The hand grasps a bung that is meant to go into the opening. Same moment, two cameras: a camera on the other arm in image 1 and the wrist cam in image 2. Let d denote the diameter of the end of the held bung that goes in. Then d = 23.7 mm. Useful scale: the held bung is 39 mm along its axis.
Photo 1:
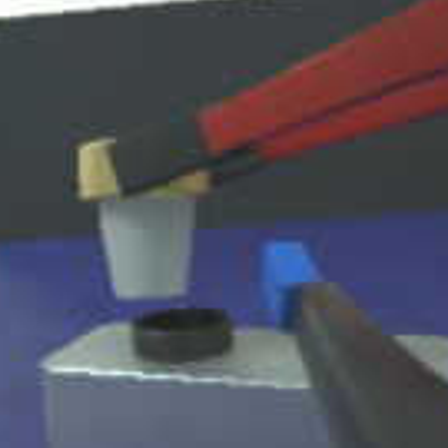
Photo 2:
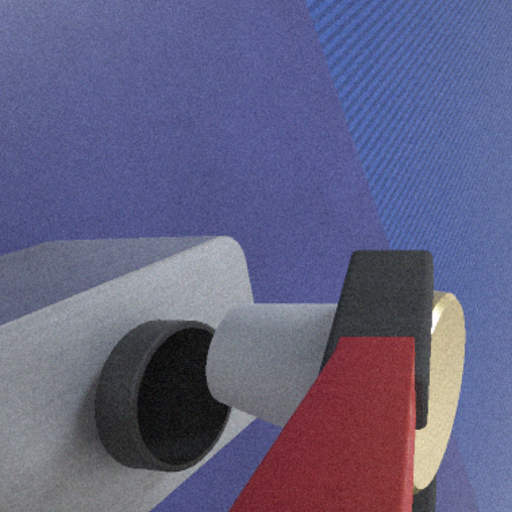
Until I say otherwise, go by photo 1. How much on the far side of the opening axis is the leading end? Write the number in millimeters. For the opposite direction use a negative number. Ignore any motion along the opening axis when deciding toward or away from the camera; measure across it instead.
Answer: -3.6
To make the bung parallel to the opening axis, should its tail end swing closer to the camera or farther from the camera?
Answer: closer
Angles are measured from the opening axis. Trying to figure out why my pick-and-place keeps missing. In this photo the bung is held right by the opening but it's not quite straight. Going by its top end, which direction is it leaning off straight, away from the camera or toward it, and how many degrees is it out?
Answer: Away from the camera, 10°
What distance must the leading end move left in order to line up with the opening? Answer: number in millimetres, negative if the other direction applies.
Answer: -7.2
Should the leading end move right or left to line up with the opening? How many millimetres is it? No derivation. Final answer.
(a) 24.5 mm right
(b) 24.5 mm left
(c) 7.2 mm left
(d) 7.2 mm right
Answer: d
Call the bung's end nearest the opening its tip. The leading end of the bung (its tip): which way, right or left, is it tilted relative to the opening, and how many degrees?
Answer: Left, 2°
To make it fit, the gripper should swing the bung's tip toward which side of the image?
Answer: Right
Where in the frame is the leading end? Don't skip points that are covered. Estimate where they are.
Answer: (151, 295)
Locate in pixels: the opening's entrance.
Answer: (180, 319)
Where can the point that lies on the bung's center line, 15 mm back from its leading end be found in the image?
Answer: (148, 236)
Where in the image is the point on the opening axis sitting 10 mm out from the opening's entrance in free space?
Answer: (177, 282)
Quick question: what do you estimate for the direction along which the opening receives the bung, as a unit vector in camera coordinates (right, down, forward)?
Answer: [0.09, 0.98, 0.18]
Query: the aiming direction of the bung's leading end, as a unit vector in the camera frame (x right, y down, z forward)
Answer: [0.05, 1.00, 0.01]
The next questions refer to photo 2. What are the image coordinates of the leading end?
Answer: (236, 352)
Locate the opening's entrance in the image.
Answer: (189, 394)
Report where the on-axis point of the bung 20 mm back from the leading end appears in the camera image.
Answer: (338, 372)
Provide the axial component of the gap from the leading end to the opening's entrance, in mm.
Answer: 7.9
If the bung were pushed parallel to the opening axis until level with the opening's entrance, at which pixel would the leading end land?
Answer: (201, 351)
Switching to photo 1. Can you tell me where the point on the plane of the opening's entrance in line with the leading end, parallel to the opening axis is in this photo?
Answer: (153, 324)
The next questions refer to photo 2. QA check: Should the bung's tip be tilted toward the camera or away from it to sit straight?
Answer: The tip should be tilted 7° away from the camera.
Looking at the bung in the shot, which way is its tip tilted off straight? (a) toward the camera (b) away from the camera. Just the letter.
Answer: a
